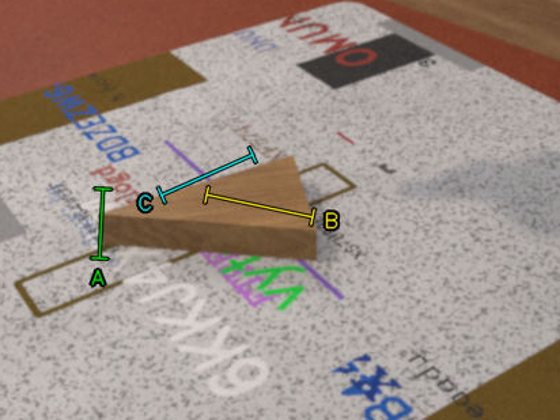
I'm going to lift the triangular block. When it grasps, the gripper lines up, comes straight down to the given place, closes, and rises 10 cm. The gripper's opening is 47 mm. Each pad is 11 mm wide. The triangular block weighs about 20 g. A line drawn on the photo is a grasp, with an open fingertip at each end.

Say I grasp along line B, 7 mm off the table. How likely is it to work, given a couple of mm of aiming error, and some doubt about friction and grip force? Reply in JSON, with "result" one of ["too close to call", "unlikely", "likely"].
{"result": "unlikely"}
